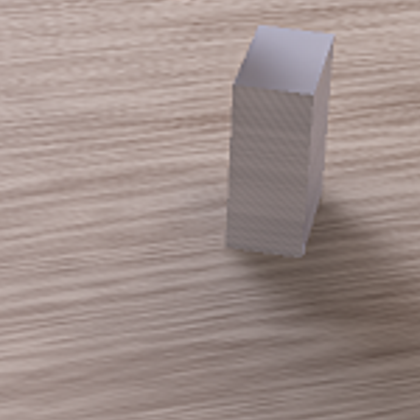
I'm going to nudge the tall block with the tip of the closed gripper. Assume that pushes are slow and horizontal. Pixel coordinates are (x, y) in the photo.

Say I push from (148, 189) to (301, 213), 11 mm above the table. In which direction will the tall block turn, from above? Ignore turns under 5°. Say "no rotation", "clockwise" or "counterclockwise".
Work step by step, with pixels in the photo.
In the photo, it goes mostly right.
The center of mass is at (280, 140). Projected to the push's height, it's at (277, 192).
The push's line passes below the center of mass.
Pushing right, below the center of mass, turns it counterclockwise.
Answer: counterclockwise
